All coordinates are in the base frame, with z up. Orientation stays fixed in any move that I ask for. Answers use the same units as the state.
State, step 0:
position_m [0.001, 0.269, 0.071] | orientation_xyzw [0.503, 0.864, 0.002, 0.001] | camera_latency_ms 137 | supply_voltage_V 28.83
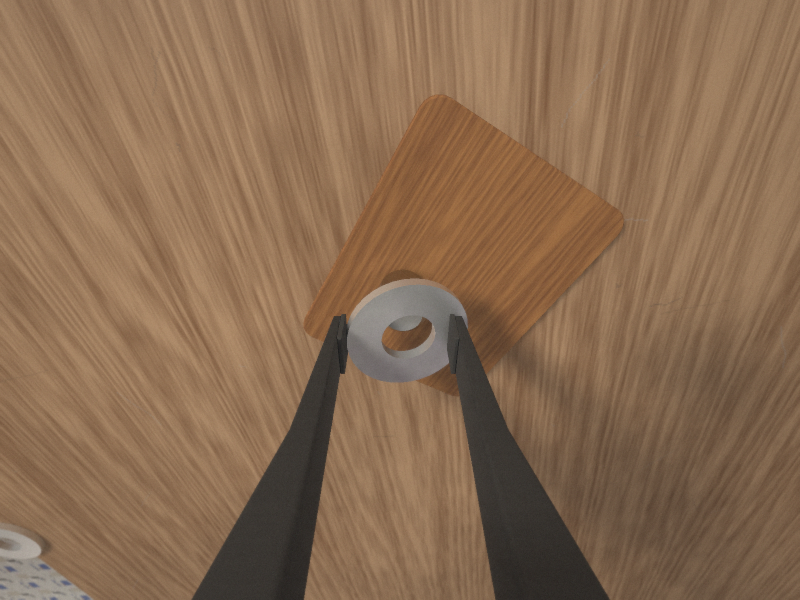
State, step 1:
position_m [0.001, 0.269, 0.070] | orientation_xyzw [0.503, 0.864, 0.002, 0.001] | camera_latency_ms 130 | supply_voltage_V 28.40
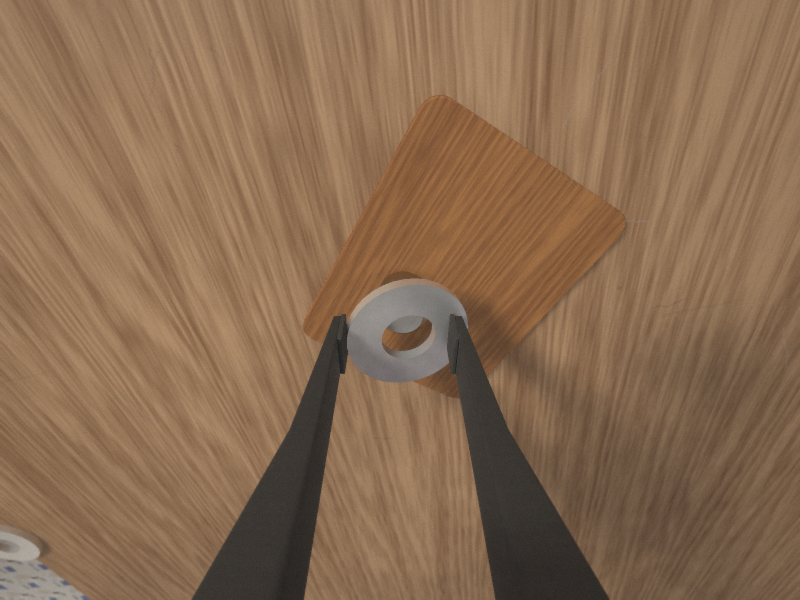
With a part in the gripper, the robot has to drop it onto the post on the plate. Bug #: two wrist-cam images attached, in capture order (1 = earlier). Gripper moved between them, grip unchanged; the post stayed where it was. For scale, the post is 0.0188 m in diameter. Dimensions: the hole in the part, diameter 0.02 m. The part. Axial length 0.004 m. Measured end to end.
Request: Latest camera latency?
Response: 130 ms
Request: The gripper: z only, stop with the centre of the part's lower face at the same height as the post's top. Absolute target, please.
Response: [0.001, 0.269, 0.066]
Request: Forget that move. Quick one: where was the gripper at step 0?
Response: [0.001, 0.269, 0.071]
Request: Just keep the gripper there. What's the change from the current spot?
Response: [0.000, 0.000, 0.000]
